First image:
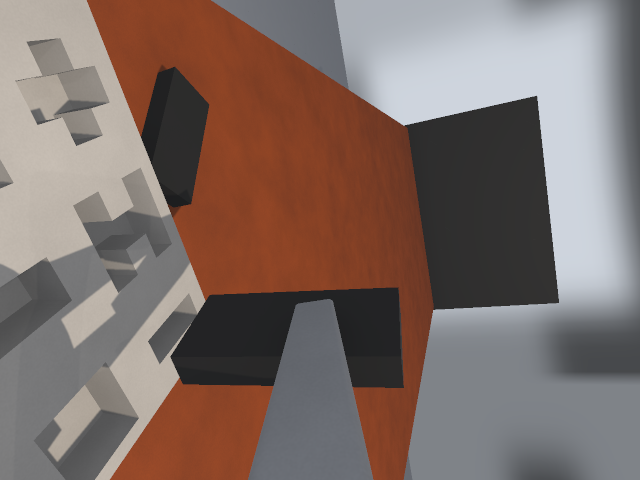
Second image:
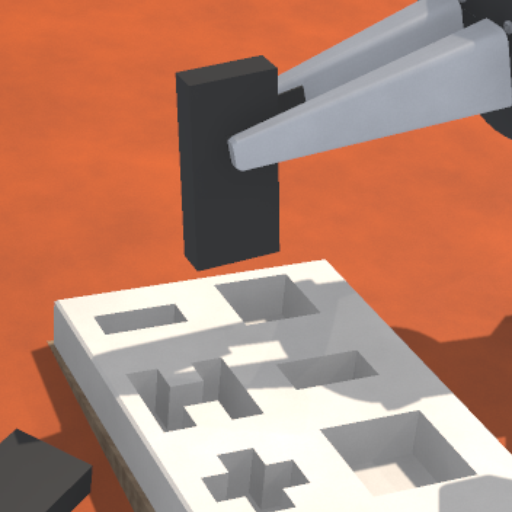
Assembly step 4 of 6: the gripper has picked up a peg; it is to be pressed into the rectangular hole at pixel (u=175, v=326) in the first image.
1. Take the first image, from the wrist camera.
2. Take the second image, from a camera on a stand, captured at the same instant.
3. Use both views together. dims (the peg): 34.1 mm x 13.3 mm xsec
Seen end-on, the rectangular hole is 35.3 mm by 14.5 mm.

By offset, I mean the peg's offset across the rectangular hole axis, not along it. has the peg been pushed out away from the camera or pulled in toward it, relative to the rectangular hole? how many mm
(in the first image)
pulled in toward the camera, 34.8 mm
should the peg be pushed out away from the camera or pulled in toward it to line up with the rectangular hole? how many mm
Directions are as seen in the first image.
pushed out away from the camera, 34.8 mm
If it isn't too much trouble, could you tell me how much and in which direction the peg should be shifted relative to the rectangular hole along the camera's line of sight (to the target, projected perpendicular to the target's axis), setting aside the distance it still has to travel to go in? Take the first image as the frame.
34.8 mm away from the camera
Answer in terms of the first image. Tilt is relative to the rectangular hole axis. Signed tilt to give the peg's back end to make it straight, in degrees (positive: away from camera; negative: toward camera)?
-5°
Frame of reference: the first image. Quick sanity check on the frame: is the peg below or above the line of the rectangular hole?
Below
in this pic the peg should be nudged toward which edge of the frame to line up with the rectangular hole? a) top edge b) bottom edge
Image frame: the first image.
a
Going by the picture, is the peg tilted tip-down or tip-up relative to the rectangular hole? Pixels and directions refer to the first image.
tip-down
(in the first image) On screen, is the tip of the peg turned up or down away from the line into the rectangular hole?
down
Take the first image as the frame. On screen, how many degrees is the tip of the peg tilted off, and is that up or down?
3°, down
